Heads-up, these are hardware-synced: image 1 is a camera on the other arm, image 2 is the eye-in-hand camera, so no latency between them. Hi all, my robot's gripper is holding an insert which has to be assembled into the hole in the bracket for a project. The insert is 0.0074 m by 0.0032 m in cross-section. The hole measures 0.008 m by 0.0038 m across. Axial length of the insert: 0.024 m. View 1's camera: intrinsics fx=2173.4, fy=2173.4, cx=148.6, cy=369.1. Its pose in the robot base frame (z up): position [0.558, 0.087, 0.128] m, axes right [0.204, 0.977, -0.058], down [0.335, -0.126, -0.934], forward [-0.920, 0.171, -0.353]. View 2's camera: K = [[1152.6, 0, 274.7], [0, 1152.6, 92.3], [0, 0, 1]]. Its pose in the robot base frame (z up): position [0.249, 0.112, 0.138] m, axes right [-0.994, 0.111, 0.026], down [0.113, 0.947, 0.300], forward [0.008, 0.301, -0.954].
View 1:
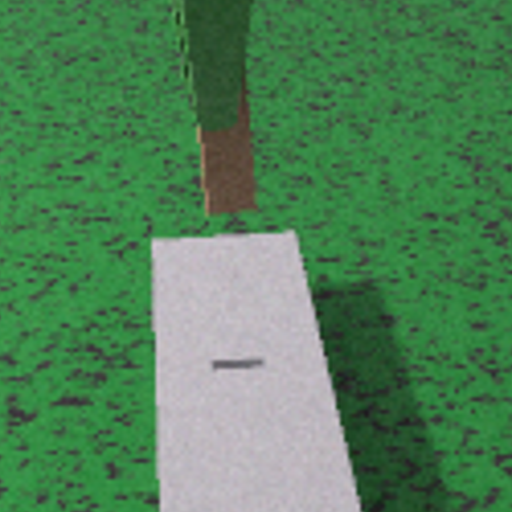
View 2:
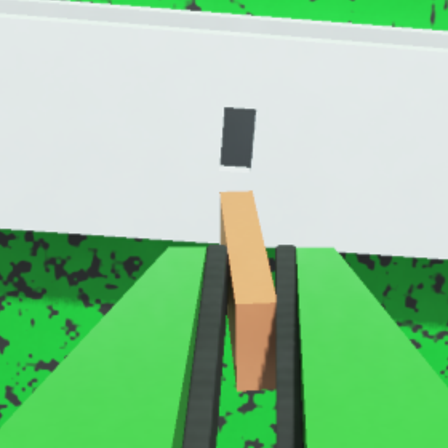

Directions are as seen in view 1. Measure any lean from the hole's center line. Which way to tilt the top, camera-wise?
Toward the camera.
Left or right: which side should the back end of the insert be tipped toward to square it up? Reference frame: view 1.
Right
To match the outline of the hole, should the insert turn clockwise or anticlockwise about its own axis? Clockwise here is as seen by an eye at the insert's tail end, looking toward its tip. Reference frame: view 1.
Clockwise
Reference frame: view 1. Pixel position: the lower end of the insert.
(231, 210)
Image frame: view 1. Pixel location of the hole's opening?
(237, 364)
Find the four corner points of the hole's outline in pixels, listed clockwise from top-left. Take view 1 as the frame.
(211, 361), (263, 358), (264, 366), (212, 369)
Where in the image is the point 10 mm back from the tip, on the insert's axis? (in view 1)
(225, 144)
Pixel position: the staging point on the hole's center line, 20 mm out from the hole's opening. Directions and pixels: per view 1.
(231, 239)
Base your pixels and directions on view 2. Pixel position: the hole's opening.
(237, 140)
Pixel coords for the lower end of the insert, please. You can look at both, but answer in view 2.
(236, 227)
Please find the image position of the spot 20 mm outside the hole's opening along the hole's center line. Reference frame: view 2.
(236, 207)
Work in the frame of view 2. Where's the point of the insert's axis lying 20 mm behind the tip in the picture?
(252, 321)
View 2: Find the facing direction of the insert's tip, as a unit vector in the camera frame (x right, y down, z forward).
[-0.10, -0.27, 0.96]
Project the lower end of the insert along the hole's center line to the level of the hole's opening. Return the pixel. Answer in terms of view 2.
(237, 141)
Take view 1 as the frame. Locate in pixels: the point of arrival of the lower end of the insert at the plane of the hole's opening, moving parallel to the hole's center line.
(238, 364)
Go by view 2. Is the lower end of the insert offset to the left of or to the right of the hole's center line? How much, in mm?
0.0 mm
